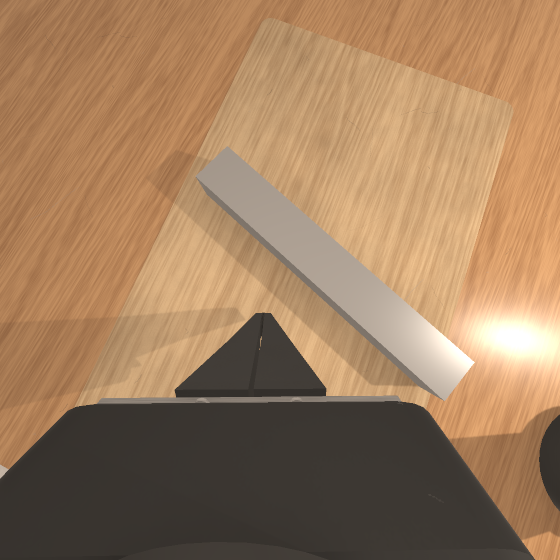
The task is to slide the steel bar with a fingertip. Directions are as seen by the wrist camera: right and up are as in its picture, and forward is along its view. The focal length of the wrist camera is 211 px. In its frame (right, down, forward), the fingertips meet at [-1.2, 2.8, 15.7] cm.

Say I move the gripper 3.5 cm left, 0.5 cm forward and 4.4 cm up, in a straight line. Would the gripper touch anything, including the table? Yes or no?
No
